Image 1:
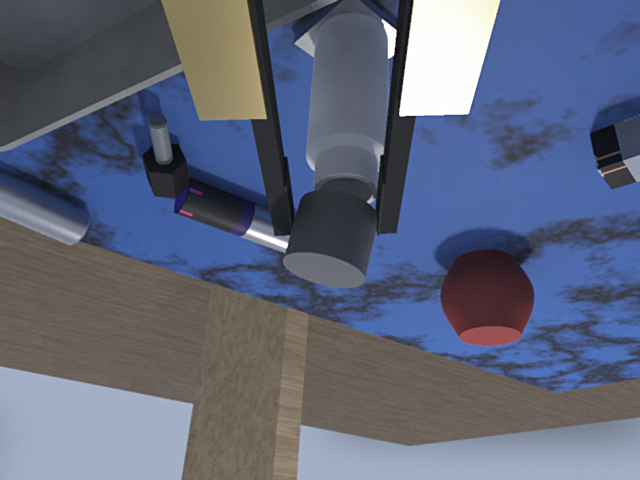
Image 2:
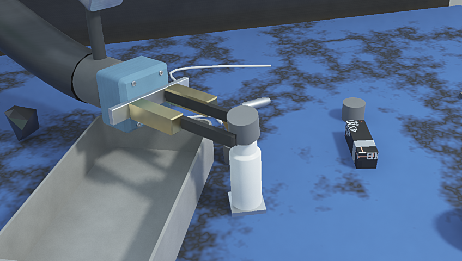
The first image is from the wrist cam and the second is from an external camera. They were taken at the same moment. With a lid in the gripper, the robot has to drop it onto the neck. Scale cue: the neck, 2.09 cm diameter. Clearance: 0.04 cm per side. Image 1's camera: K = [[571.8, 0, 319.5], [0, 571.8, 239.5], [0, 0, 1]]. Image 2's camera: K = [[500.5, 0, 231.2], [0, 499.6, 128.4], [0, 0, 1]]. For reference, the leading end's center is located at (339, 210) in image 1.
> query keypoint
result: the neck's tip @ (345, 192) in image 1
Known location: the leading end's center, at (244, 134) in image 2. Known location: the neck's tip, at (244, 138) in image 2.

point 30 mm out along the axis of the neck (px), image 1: (341, 278)
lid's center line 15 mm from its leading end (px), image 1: (328, 252)
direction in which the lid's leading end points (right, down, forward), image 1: [0.23, -0.89, 0.40]
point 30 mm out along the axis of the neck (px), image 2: (243, 107)
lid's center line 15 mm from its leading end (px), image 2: (243, 121)
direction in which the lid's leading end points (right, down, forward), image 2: [0.11, 0.75, 0.66]
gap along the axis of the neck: 6 mm
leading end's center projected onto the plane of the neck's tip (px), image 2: (244, 140)
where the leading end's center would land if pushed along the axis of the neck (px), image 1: (339, 195)

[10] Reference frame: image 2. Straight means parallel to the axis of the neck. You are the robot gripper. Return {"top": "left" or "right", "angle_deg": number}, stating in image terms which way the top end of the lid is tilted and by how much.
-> {"top": "left", "angle_deg": 3.7}

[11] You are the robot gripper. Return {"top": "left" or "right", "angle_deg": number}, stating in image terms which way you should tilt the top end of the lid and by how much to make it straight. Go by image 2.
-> {"top": "right", "angle_deg": 3.7}

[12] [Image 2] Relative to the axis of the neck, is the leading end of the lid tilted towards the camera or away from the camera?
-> away

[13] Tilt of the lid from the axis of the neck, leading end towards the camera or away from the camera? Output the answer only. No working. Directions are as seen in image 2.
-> away

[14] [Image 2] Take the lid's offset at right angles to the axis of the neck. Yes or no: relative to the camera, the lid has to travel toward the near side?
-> No

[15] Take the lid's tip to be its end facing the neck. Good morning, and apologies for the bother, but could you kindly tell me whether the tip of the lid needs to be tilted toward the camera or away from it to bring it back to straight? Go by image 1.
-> Away
